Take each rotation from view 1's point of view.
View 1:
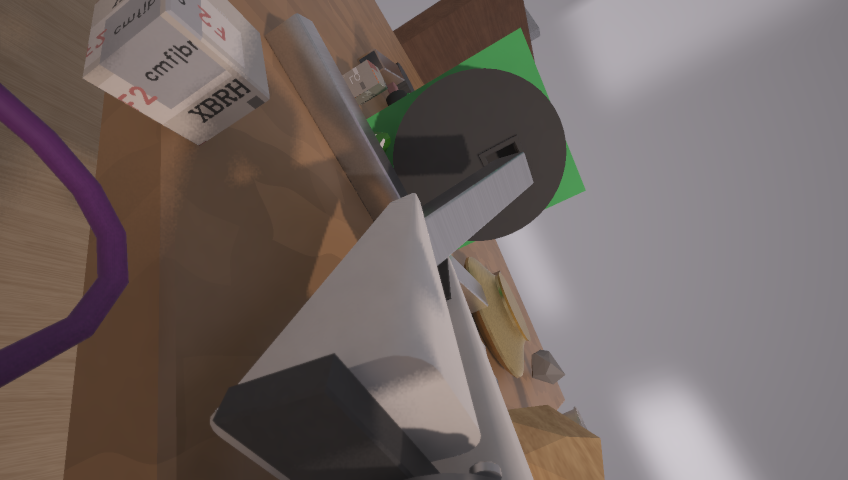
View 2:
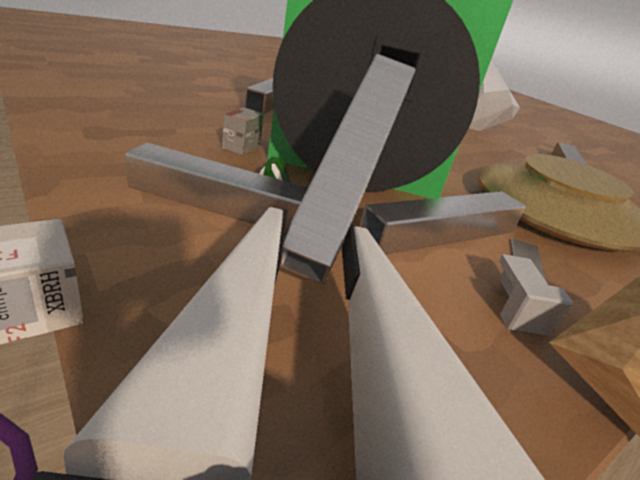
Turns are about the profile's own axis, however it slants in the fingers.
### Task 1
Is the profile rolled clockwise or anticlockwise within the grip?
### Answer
anticlockwise
